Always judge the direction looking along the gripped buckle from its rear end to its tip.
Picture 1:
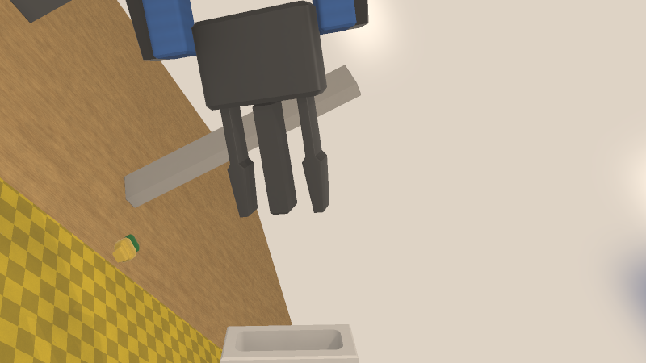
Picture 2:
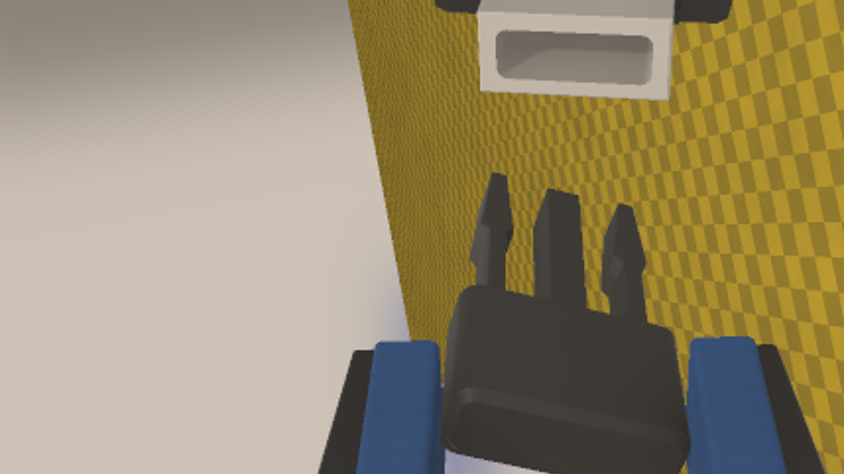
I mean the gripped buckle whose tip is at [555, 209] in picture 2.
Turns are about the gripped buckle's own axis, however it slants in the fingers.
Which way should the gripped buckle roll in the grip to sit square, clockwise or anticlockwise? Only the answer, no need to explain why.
Anticlockwise
